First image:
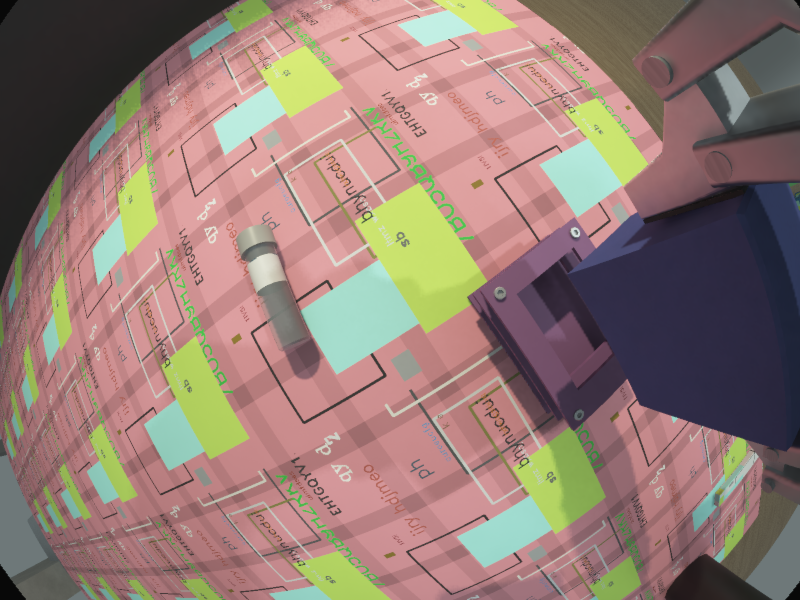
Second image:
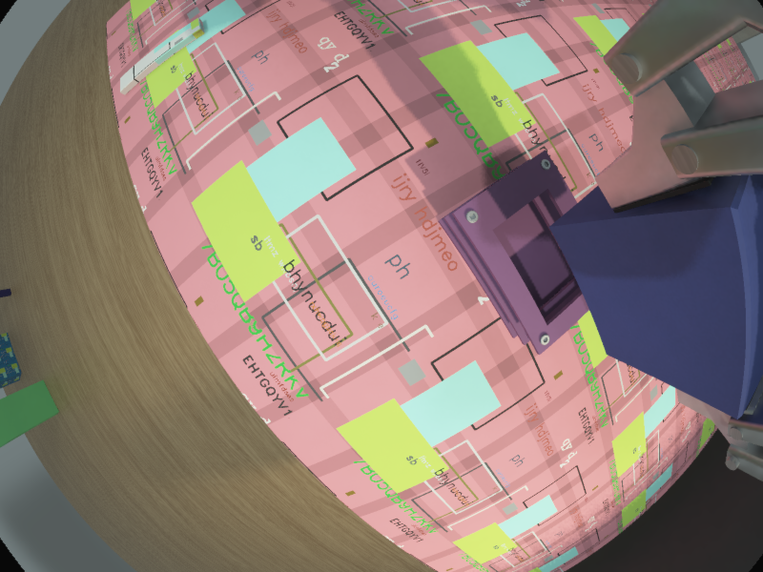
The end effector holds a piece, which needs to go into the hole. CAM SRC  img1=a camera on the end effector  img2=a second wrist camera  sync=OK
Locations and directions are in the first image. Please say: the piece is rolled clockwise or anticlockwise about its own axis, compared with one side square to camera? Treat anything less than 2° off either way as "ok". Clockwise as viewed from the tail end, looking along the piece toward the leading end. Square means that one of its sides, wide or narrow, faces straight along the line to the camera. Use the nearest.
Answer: anticlockwise
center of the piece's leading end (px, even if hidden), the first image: (640, 310)
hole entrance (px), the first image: (579, 318)
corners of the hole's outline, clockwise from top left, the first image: (516, 294), (573, 247), (628, 339), (578, 390)
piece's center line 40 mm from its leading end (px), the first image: (747, 299)
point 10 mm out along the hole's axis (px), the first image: (591, 318)
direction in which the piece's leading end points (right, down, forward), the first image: [0.03, 0.09, 1.00]
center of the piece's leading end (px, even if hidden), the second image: (612, 265)
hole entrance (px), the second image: (550, 257)
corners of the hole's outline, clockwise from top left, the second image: (492, 230), (547, 188), (595, 280), (547, 325)
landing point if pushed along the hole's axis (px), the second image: (550, 261)
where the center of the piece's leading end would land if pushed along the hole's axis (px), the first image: (578, 314)
